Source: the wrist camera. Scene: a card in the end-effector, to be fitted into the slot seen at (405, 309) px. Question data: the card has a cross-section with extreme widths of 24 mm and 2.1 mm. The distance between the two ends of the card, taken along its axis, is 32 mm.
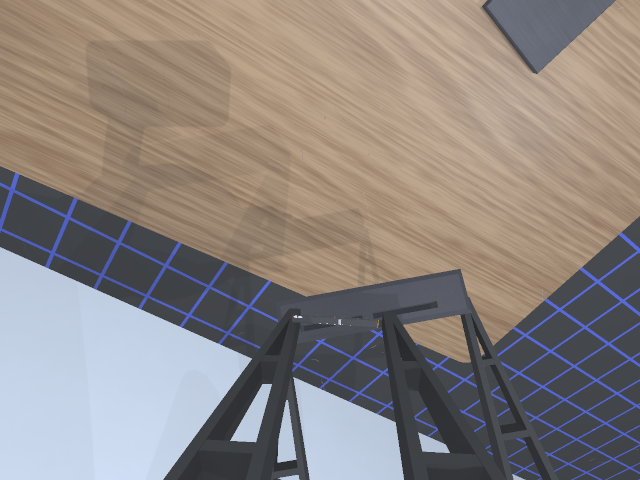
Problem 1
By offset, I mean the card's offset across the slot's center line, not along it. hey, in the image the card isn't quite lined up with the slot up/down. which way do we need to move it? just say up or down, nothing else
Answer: up

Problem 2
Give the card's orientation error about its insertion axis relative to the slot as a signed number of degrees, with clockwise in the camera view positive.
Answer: 14°

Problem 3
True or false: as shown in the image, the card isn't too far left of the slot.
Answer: False

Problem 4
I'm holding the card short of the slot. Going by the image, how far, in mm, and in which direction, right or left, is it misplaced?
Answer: 20 mm, left

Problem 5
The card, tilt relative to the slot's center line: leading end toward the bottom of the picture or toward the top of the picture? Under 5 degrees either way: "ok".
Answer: ok

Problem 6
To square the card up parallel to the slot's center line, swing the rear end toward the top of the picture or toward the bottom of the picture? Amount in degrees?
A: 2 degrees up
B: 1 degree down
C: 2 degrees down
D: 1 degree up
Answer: A
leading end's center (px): (351, 320)
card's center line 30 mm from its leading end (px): (334, 321)
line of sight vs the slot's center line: 9 degrees
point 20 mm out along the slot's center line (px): (414, 306)
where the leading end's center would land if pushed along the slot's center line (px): (351, 321)
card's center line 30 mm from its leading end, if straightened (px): (351, 317)
